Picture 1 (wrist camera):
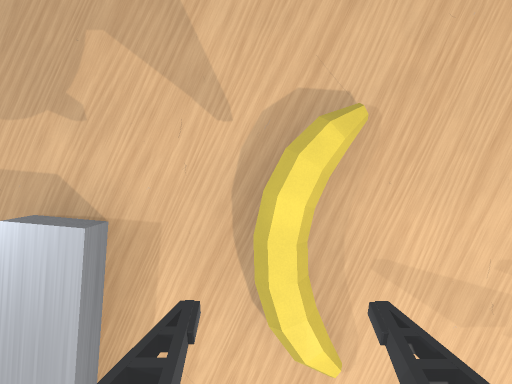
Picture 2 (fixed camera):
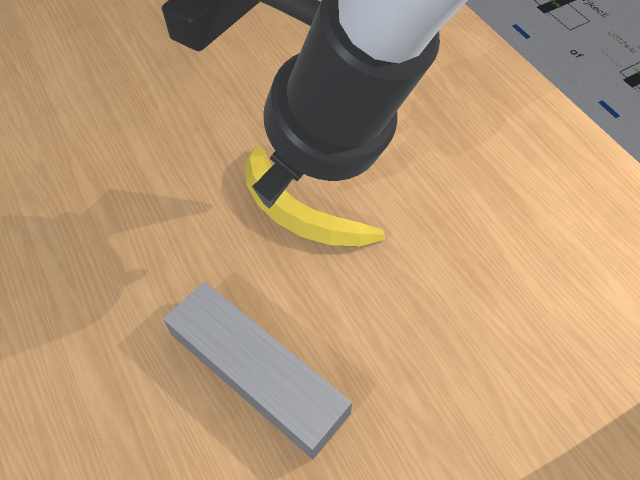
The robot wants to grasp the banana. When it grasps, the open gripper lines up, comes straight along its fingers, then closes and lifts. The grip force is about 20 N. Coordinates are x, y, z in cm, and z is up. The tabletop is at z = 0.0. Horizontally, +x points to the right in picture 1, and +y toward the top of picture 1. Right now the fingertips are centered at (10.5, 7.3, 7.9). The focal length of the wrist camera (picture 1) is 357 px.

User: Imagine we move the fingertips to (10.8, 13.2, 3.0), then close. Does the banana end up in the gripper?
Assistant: No

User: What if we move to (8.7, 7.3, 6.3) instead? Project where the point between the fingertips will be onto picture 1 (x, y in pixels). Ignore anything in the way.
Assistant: (235, 292)

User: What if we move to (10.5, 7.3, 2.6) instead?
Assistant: (276, 269)

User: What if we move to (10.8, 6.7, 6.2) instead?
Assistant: (287, 304)

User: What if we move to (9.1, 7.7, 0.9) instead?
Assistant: (248, 253)

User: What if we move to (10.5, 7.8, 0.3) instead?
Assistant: (274, 249)

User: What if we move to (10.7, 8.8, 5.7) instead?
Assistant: (283, 251)

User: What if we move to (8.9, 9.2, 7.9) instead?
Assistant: (239, 254)
